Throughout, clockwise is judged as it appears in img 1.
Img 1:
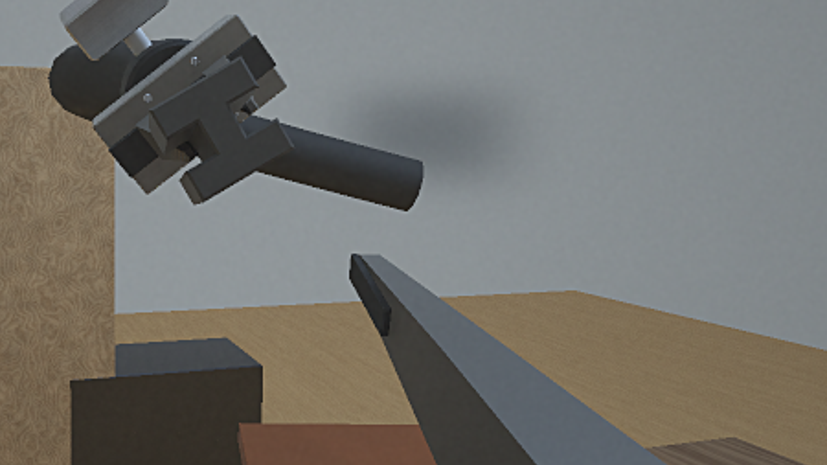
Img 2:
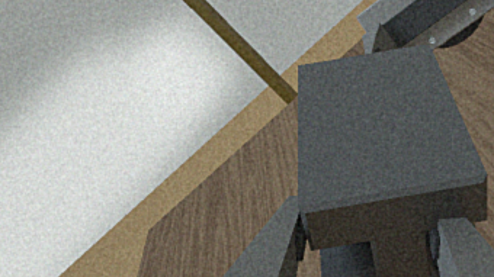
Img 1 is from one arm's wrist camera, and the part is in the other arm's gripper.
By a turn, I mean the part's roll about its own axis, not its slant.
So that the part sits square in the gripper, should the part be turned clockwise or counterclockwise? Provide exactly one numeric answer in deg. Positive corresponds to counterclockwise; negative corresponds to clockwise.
7
